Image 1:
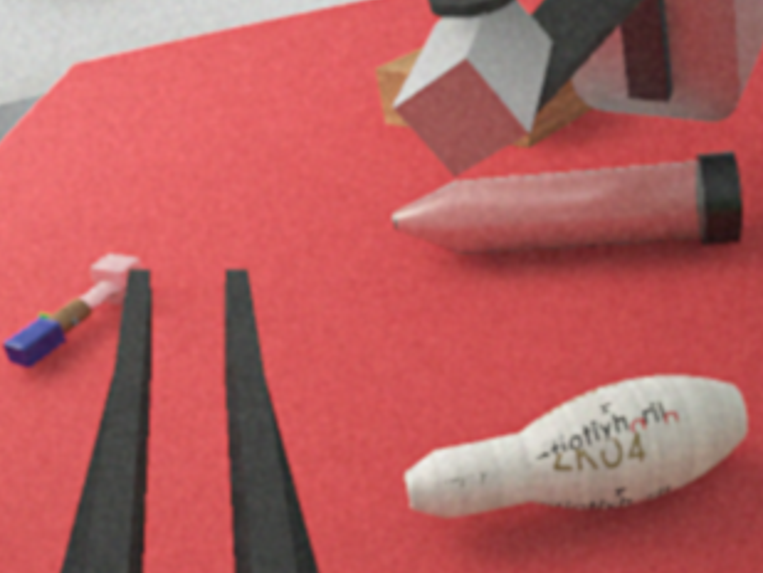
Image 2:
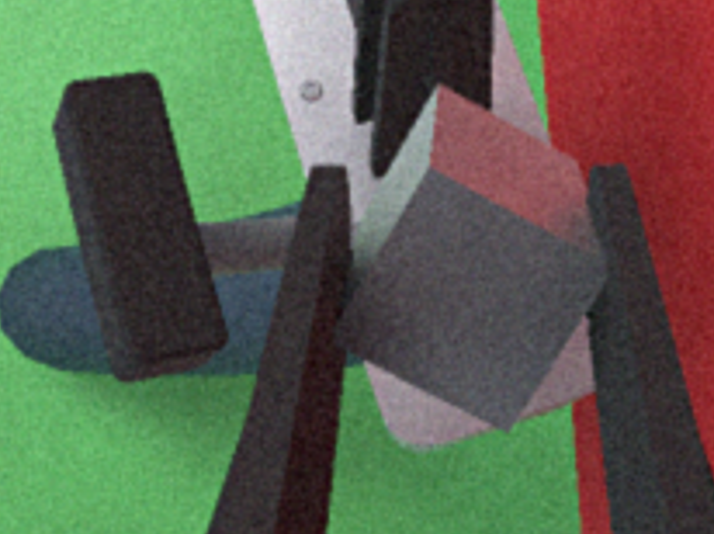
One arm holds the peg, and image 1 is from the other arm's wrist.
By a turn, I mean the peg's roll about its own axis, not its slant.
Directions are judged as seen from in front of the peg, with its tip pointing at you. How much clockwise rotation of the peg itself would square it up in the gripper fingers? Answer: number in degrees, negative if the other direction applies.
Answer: 30

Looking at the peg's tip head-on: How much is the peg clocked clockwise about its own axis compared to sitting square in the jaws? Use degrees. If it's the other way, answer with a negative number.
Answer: -30

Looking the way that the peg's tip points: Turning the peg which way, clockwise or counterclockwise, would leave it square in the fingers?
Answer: counterclockwise

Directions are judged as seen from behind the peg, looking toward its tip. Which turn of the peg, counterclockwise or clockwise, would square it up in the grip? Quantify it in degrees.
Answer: counterclockwise, 30°
